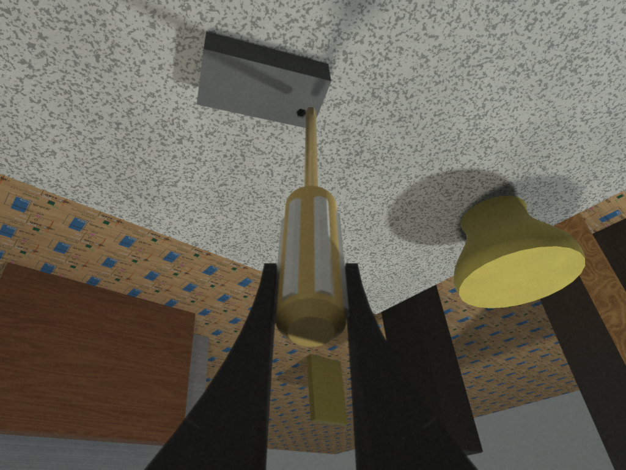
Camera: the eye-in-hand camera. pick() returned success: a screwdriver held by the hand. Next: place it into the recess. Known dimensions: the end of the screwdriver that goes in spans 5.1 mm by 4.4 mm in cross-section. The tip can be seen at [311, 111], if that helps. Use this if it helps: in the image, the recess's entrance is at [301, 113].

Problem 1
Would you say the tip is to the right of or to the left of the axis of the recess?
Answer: Right

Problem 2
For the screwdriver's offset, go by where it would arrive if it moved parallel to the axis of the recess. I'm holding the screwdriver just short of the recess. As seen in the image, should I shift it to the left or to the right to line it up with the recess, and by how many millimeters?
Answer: To the left, 5 mm

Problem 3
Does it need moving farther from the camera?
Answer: Yes.

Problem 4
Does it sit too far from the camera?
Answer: No.

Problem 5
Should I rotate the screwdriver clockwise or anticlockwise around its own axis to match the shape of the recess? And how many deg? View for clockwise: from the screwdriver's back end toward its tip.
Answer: Hard to tell from this view: somewhere between 32° clockwise and 2° clockwise. I'd look again from closer, or from another side.

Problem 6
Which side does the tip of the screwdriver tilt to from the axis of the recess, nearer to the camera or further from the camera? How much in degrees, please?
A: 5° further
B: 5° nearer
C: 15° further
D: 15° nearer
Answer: C

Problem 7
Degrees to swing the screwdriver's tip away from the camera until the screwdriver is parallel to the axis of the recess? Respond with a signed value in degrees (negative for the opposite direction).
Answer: -15

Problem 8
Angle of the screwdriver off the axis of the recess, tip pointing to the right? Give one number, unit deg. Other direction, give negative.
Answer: 3

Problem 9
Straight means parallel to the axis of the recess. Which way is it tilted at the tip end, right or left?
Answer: right

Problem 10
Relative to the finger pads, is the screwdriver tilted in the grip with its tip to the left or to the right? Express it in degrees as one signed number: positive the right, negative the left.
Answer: 0
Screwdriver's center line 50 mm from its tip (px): [311, 159]
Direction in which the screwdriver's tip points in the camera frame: [0.00, -0.63, 0.78]
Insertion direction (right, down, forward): [-0.07, -0.81, 0.59]
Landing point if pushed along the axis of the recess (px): [309, 95]
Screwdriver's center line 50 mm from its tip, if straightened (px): [319, 185]
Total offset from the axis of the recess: 0.012 m
